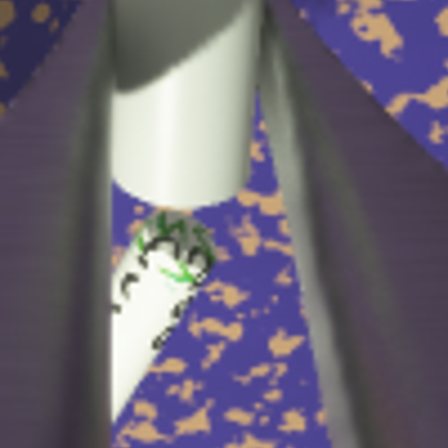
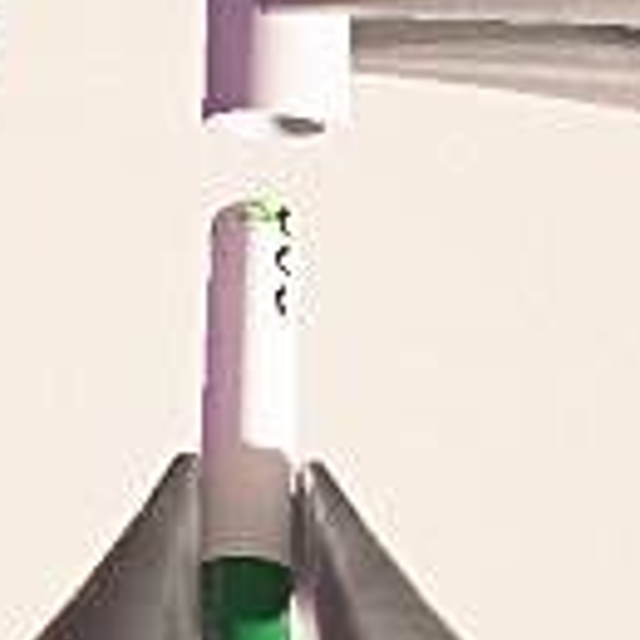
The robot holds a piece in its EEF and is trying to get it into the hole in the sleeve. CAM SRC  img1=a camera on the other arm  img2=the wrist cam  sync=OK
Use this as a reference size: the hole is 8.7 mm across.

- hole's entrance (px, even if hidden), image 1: (179, 167)
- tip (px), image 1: (185, 231)
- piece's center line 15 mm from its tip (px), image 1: (118, 341)
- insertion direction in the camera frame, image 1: [0.02, -0.91, -0.41]
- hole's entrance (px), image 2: (273, 127)
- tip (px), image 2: (254, 217)
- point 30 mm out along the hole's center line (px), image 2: (260, 456)
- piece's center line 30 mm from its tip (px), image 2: (244, 521)
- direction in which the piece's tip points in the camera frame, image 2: [0.05, -0.89, 0.45]
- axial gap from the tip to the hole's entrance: 8.2 mm
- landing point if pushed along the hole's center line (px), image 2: (257, 128)
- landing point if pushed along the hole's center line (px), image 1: (189, 159)
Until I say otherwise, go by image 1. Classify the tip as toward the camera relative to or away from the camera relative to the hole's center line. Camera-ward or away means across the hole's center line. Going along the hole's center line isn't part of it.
away
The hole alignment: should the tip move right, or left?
left
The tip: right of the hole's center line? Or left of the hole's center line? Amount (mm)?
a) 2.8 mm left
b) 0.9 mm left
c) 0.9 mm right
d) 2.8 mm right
c
